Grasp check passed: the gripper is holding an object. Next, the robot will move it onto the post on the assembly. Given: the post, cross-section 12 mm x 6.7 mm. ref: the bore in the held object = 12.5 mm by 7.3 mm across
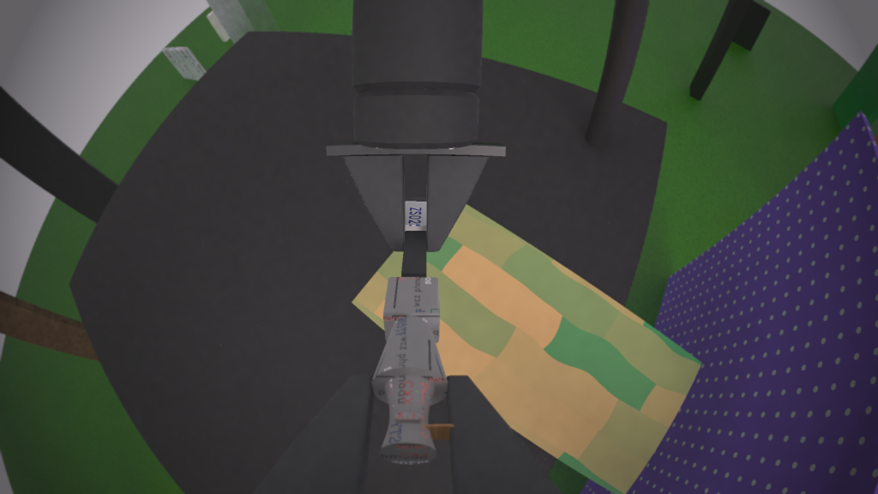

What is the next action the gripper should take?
It's lined up and straight, so slide it straight on.

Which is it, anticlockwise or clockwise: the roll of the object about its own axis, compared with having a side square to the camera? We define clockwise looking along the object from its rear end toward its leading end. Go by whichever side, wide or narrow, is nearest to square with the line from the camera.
Anticlockwise
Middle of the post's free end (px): (413, 278)
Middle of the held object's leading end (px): (413, 291)
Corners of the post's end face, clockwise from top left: (401, 272), (426, 273), (426, 284), (401, 284)
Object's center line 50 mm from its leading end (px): (410, 380)
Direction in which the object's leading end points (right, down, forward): [-0.03, -0.50, 0.86]
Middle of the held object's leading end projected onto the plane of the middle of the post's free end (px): (413, 278)
